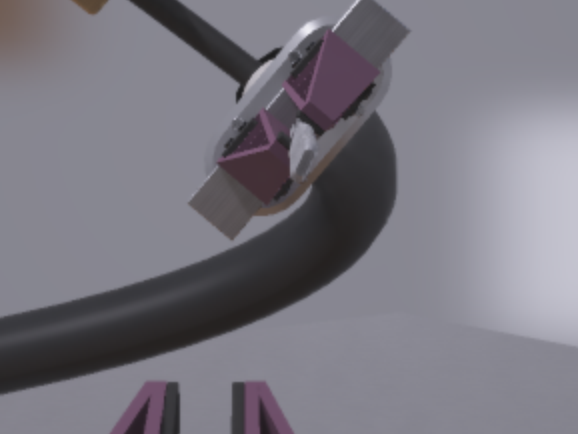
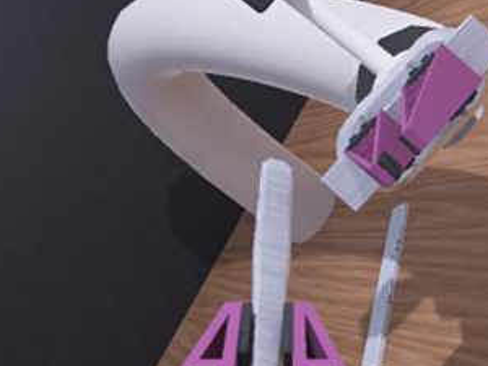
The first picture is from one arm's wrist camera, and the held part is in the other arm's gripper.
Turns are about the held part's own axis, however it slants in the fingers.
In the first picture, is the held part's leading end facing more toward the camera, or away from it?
Toward

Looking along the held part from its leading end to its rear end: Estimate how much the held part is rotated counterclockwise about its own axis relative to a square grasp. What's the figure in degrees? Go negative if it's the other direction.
16
